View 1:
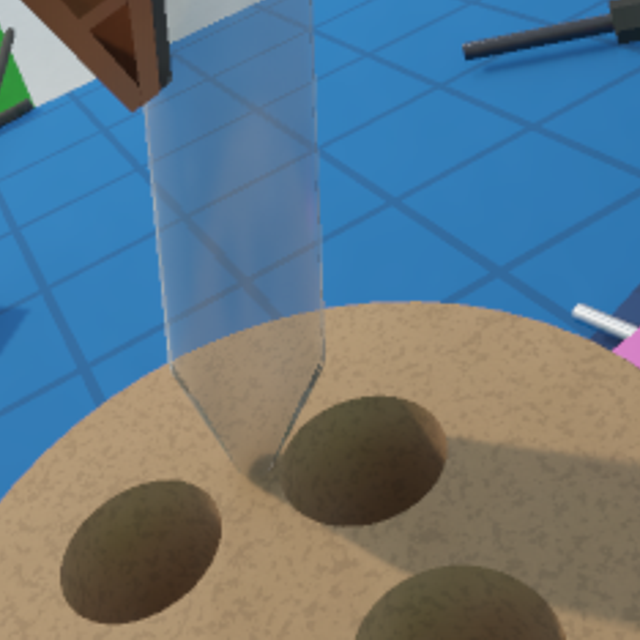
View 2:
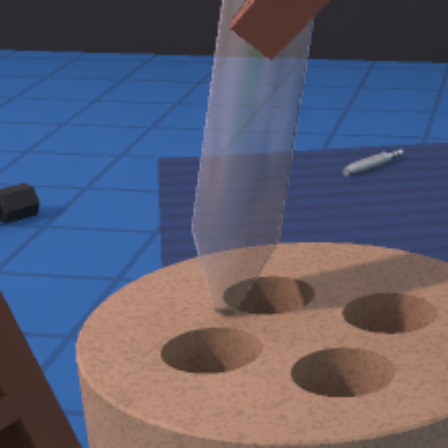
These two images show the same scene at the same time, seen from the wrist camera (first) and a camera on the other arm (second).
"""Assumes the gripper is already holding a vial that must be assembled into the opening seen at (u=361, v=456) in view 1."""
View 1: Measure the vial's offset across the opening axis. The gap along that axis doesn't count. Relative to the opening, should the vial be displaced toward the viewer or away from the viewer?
Toward the viewer

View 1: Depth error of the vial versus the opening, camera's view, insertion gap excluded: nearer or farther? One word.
farther

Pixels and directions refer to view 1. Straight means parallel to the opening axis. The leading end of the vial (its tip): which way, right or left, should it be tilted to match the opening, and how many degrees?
Right, 15°

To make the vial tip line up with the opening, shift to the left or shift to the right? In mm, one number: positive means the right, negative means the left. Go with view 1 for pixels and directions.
16.3

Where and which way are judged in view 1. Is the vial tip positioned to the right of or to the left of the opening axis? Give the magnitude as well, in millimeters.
Left, 16.3 mm

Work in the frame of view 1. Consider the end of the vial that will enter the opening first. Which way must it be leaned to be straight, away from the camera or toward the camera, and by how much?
Toward the camera, 6°

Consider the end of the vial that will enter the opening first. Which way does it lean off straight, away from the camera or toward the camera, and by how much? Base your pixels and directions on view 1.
Away from the camera, 6°
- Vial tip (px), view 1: (253, 463)
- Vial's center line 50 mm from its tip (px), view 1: (235, 193)
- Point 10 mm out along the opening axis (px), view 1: (342, 405)
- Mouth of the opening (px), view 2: (269, 294)
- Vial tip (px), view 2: (224, 311)
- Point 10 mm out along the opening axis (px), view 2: (267, 262)
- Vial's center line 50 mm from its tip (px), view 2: (250, 132)
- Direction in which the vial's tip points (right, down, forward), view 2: [-0.18, 0.94, 0.28]
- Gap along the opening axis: 1.0 mm
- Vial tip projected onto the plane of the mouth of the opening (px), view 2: (224, 314)
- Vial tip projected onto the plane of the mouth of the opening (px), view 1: (255, 467)

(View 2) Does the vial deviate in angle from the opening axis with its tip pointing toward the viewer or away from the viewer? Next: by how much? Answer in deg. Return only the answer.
Toward, 11°

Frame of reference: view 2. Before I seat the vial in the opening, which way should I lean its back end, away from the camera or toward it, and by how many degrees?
Toward the camera, by 11 degrees.
